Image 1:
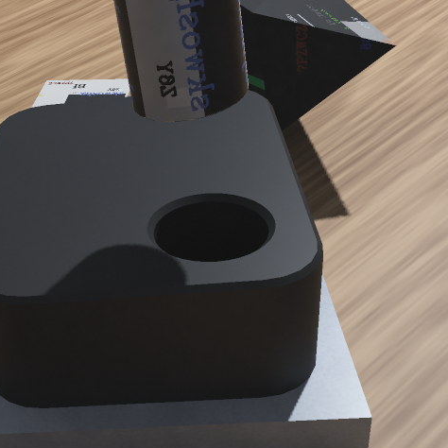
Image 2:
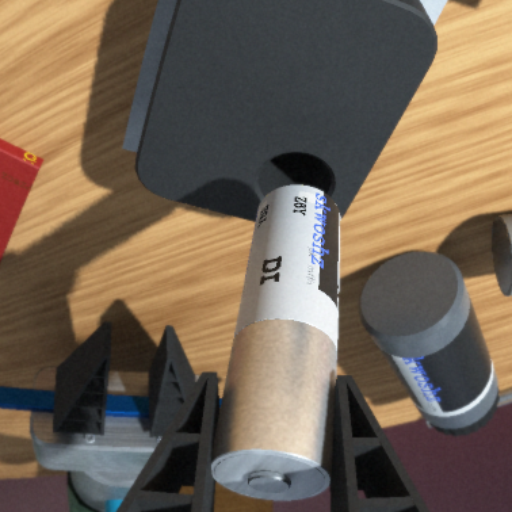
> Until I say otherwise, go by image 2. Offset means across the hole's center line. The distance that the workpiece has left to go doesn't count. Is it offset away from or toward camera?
Toward
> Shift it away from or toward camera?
Away
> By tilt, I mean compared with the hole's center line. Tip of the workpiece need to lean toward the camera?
Yes
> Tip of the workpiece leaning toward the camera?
No
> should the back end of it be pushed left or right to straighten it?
right
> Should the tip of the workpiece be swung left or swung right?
It should be swung left.
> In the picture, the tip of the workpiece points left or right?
right
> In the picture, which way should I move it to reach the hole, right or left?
left
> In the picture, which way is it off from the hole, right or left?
right
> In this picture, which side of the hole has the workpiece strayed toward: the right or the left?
It has strayed toward the right.
